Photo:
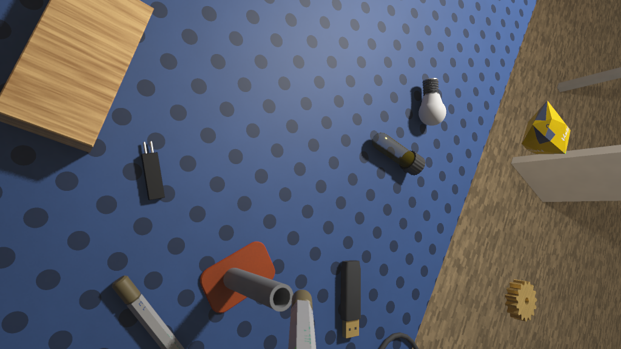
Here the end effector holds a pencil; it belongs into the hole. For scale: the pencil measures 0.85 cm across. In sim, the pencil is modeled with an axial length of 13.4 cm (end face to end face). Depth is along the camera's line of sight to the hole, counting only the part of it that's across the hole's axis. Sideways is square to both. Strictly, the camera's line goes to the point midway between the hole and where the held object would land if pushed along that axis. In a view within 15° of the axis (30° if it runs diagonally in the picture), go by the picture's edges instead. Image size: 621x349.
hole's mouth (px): (281, 297)
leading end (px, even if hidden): (301, 298)
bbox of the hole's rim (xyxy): [272, 287, 290, 307]
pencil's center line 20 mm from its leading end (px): (301, 316)
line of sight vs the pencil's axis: 18.0°
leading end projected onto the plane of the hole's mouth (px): (278, 290)
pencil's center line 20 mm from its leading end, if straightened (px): (329, 309)
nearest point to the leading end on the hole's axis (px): (305, 307)
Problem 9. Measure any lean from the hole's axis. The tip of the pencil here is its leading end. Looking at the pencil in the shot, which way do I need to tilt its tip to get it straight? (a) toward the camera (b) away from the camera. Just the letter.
a
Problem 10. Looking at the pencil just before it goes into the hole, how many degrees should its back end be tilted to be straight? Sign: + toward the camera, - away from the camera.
-27.6°
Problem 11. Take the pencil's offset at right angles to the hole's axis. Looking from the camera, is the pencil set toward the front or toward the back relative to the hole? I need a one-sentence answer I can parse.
It is set toward the front.
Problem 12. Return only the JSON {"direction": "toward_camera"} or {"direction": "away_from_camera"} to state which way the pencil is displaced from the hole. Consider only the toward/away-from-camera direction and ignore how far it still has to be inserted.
{"direction": "toward_camera"}
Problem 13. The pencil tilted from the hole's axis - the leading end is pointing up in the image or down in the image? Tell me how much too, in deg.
17.2° up
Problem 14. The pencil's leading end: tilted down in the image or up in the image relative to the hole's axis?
up
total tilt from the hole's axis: 32.1°
